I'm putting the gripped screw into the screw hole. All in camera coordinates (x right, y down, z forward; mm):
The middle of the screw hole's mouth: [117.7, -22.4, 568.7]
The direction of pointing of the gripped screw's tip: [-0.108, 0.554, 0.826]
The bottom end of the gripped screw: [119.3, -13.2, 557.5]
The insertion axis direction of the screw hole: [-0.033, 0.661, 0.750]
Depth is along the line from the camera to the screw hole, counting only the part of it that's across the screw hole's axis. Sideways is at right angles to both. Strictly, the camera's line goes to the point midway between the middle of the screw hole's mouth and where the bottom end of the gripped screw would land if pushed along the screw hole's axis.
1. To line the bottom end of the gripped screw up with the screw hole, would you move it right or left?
Left
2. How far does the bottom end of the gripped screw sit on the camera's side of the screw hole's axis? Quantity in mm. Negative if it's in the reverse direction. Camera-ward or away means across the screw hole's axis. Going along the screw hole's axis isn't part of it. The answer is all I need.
13
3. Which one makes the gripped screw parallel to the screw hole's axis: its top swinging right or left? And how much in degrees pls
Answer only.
Left, 7°
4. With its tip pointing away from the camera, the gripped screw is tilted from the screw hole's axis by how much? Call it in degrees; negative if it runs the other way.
6
